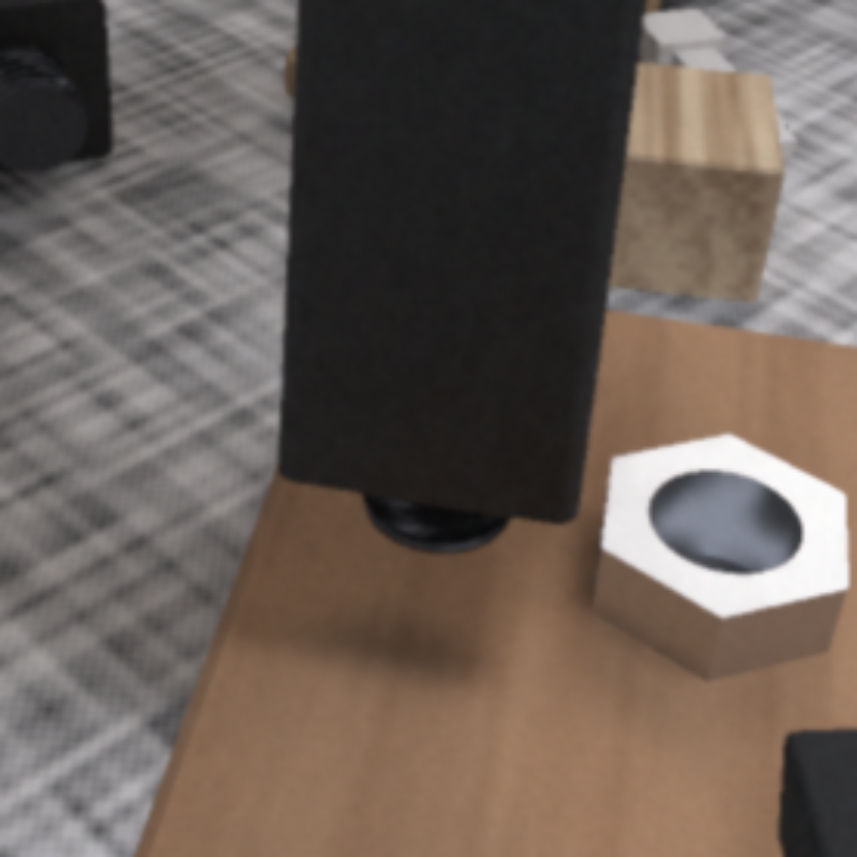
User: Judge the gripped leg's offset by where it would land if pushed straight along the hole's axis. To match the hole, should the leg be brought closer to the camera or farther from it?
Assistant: Farther
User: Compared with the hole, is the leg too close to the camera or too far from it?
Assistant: Too close
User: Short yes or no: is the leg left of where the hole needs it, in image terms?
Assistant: Yes
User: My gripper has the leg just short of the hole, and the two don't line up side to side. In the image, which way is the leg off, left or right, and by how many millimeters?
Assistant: Left, 29 mm
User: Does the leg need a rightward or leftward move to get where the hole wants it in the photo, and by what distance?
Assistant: Rightward, 29 mm
